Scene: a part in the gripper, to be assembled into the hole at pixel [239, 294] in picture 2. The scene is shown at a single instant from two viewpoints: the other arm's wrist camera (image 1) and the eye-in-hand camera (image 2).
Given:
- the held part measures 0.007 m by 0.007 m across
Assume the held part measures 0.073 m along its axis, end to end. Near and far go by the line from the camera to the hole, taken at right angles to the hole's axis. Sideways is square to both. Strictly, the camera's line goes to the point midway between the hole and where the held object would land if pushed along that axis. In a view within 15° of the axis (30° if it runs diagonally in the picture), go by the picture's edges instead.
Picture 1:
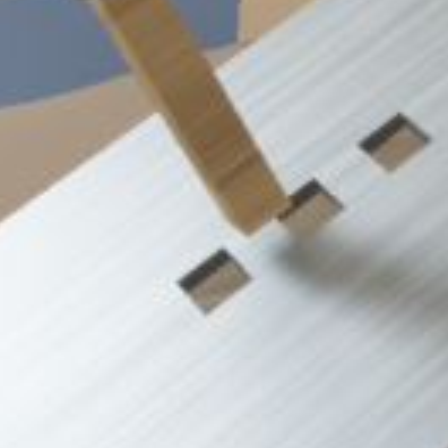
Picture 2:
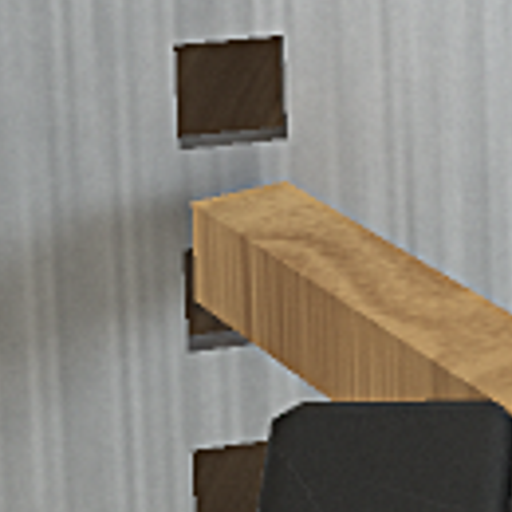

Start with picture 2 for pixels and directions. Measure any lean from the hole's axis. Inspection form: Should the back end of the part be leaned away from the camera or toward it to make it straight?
The back end should be leaned 5° toward the camera.
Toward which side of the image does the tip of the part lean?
Left
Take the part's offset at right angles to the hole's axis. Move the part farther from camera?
Yes
